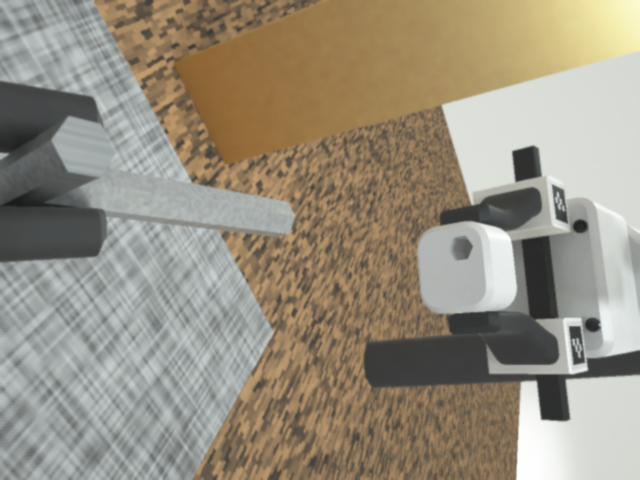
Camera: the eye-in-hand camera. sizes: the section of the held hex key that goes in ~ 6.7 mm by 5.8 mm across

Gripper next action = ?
It's lined up and straight, so slide it straight in.
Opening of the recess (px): (460, 248)
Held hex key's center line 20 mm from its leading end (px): (189, 205)
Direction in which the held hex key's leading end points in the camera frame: [0.66, 0.08, 0.75]
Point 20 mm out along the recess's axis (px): (421, 242)
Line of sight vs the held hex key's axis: 45.7°
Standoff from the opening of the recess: 67.0 mm
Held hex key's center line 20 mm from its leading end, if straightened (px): (189, 205)
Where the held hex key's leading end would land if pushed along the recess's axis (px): (460, 247)
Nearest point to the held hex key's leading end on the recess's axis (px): (283, 221)
